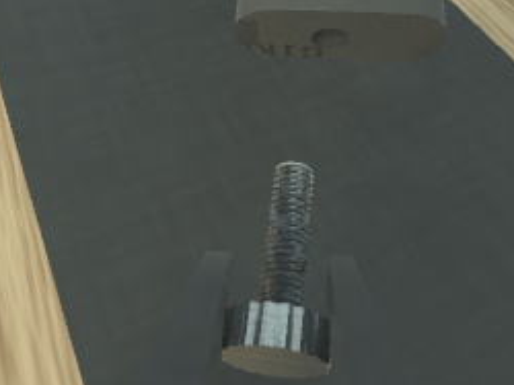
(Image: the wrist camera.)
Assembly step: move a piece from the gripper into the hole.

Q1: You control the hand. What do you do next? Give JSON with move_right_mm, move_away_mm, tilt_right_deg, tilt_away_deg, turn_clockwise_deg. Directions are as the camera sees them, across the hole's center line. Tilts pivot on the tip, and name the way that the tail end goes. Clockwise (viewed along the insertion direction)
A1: {"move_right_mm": 5.5, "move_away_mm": -7.1, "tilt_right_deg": 4, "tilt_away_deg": 6, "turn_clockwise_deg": 0}
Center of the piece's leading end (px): (294,170)
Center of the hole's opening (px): (331,38)
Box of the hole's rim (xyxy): [311, 28, 351, 48]
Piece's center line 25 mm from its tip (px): (274,360)
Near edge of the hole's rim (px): (331,28)
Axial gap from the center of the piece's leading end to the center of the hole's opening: 18.5 mm
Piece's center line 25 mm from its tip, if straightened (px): (289,365)
